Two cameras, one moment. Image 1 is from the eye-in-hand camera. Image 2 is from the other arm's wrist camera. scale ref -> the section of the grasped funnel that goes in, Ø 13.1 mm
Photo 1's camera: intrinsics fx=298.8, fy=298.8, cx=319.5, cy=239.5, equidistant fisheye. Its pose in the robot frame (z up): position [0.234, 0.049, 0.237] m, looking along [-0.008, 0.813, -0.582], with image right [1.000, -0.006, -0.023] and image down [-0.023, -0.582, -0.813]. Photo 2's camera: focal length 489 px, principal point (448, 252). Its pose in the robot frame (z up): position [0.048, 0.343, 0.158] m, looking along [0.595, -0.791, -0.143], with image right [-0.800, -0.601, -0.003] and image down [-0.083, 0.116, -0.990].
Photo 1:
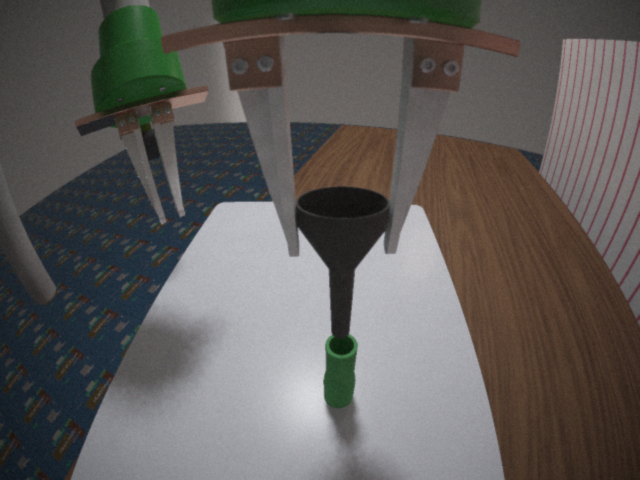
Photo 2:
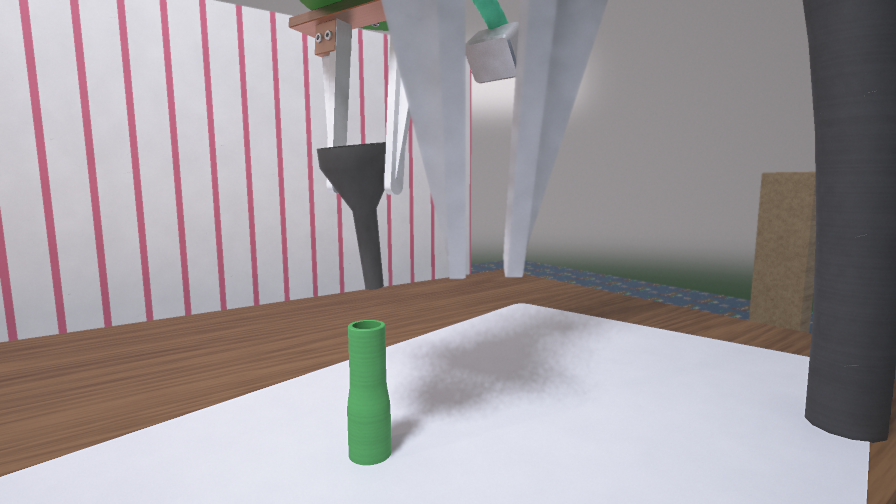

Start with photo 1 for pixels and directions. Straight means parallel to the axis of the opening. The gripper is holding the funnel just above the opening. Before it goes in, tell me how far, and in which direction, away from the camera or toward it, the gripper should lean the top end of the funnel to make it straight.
8 degrees, toward the camera

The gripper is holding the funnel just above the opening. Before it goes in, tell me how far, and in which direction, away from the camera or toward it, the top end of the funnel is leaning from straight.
8 degrees, away from the camera

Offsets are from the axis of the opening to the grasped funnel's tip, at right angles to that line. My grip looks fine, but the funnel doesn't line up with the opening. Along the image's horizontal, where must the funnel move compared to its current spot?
To the right of it.

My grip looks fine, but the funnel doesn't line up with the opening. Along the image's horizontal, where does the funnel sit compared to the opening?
To the left of it.

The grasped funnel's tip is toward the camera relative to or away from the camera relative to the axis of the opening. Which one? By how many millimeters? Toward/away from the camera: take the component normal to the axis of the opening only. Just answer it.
toward, 5 mm

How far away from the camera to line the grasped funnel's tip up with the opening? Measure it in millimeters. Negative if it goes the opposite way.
5

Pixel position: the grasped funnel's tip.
(340, 331)

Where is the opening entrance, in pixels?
(341, 344)

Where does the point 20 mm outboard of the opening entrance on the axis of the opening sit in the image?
(342, 325)

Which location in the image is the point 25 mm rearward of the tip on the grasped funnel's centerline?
(341, 297)

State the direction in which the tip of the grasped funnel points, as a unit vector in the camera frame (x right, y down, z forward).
[0.02, 0.89, 0.47]

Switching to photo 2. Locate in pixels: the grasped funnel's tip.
(374, 286)

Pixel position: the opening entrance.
(366, 324)

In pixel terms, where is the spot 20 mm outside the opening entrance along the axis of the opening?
(365, 290)

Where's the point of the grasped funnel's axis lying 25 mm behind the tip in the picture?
(368, 243)

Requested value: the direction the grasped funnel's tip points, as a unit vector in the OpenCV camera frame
[0.09, 0.96, 0.25]

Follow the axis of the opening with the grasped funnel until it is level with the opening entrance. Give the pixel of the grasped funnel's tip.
(375, 323)

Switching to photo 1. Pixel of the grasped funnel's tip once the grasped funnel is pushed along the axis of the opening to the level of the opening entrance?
(339, 351)

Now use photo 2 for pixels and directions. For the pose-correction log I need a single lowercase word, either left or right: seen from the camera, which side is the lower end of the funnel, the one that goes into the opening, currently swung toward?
right

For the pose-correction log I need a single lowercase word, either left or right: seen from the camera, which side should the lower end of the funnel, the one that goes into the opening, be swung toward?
left
